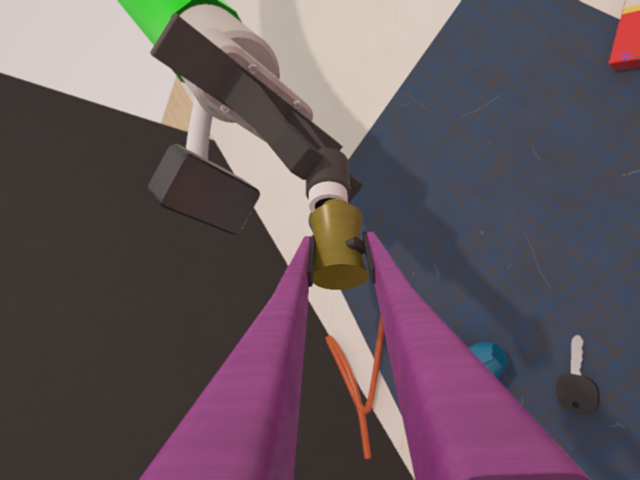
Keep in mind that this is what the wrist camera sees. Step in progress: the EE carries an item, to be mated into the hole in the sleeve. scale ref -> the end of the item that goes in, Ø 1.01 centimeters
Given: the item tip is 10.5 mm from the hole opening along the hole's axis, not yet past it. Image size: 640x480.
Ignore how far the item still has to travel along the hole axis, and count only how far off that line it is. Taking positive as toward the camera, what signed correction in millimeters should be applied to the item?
-13.5 mm

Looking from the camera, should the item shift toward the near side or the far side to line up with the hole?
Far side

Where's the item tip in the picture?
x=335, y=207

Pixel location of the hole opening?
x=328, y=206

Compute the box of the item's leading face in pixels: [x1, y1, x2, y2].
[322, 198, 348, 214]

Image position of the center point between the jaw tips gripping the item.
x=339, y=239

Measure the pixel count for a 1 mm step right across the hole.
2.5

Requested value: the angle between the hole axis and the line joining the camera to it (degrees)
53

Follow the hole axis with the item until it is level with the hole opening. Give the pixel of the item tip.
x=334, y=184

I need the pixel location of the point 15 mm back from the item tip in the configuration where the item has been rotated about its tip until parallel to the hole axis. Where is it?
x=337, y=242

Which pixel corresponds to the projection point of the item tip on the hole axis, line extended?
x=329, y=228
